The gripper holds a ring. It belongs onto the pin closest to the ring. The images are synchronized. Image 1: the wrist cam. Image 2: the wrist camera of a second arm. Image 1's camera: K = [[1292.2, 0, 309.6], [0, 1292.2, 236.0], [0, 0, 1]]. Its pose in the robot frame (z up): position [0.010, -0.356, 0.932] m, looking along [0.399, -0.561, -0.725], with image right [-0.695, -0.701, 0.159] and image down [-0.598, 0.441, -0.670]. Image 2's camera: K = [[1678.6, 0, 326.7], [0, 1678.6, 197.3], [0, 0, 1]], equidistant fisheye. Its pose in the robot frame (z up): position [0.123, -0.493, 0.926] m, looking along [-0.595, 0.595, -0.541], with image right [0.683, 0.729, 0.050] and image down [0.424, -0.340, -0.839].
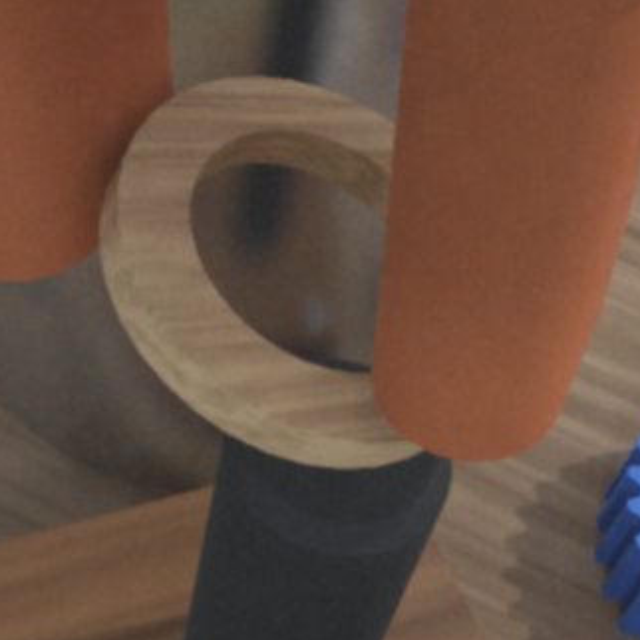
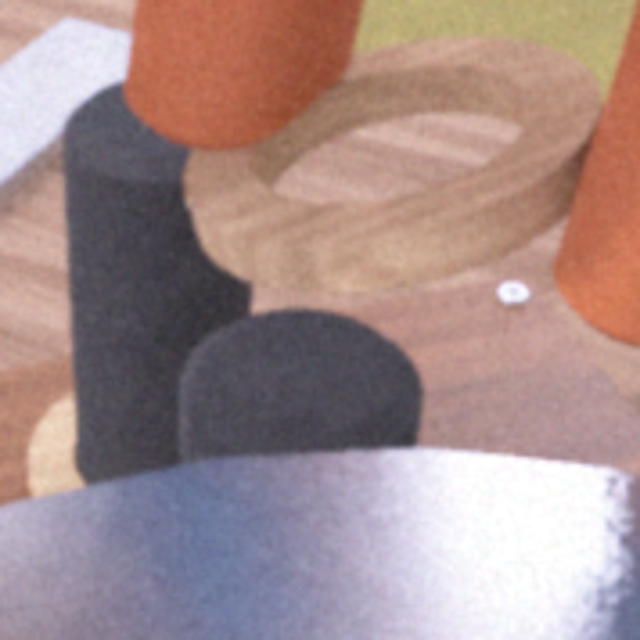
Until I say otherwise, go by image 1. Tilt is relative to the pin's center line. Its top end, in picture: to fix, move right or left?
left

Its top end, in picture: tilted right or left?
right

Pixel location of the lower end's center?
(301, 275)

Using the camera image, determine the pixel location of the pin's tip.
(343, 439)

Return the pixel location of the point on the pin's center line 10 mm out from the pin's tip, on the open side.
(364, 372)

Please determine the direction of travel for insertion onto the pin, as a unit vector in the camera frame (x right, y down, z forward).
[-0.16, 0.67, 0.73]

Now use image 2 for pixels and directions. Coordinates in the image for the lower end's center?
(402, 179)

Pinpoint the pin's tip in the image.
(303, 366)

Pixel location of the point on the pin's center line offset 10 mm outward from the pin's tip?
(308, 271)

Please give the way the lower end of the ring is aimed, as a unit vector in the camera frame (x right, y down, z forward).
[0.23, 0.86, 0.46]

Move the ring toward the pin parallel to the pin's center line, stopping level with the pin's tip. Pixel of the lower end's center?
(384, 379)

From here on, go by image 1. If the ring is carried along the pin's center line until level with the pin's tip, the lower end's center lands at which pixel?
(266, 421)

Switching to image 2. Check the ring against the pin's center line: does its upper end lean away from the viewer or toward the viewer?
Away
